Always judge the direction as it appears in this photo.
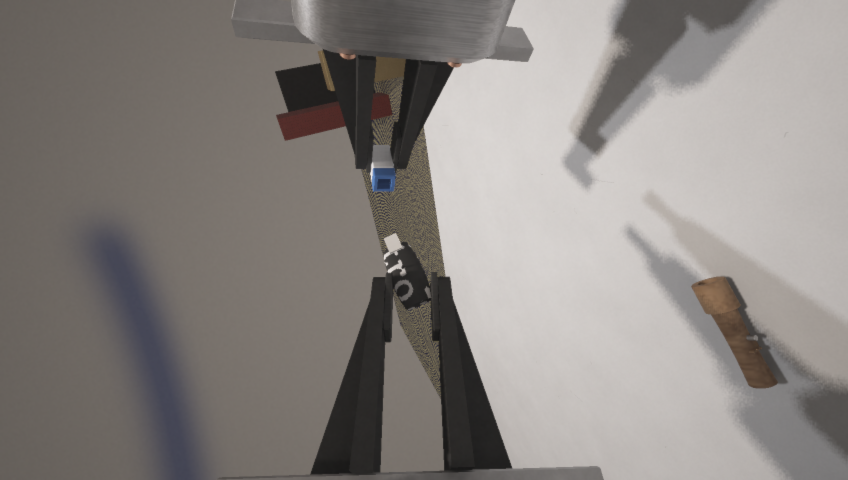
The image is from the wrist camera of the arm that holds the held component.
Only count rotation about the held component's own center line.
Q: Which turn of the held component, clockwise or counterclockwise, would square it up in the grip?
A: Clockwise
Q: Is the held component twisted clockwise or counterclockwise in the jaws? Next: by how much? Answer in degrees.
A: 13° counterclockwise
